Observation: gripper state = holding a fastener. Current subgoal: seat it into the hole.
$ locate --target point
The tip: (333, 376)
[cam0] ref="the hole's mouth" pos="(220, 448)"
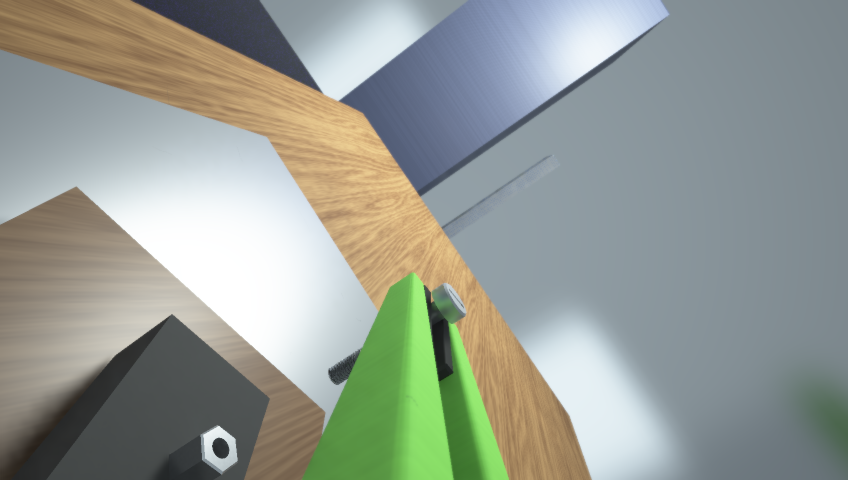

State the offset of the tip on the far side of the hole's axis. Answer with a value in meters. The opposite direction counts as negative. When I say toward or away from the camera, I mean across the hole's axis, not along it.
-0.0001
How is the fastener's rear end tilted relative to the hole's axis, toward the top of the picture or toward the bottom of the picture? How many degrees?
0°
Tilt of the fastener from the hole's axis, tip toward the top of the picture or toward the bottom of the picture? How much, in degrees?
0°
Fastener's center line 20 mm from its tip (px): (412, 326)
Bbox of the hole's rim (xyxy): [212, 437, 229, 458]
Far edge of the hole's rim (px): (227, 443)
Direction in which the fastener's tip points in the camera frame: [-0.81, 0.55, 0.19]
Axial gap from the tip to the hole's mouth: 0.0315 m
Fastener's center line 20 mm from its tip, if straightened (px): (412, 326)
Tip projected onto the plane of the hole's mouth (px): (220, 448)
